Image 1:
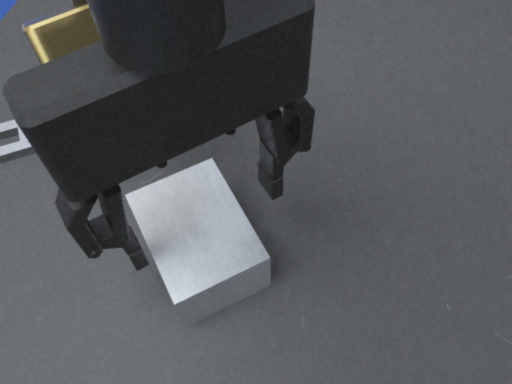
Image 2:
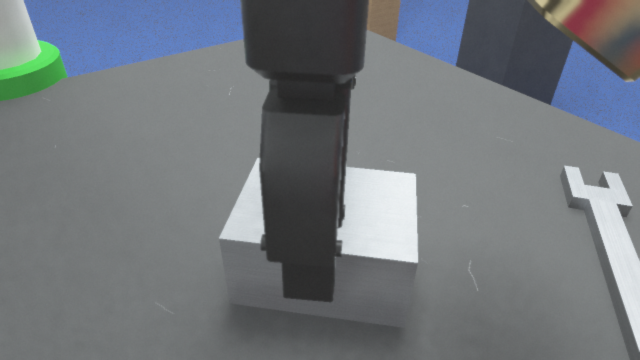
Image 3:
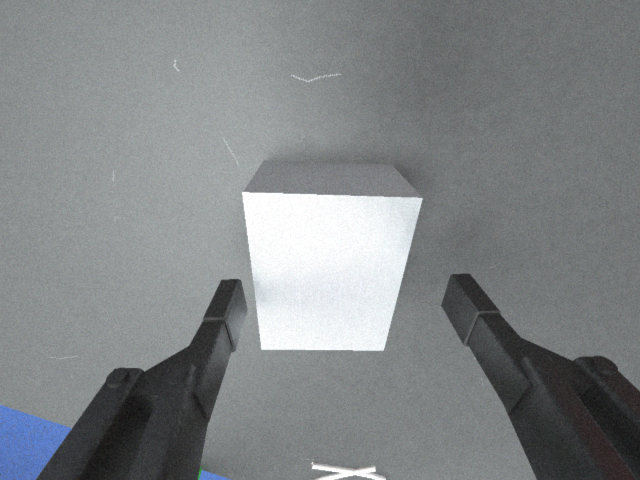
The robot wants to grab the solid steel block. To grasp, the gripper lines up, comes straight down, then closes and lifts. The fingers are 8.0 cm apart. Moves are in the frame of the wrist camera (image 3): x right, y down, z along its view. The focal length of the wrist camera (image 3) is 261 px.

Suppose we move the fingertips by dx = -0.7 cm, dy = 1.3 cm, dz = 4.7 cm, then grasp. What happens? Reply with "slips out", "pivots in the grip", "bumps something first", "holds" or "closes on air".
pivots in the grip

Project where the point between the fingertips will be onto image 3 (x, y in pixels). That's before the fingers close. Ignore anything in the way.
(325, 299)

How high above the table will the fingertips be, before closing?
0.9 cm

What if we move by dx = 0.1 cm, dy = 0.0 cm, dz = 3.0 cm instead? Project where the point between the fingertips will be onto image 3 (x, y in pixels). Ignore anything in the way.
(341, 281)

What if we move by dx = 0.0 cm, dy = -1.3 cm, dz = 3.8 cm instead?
(338, 255)
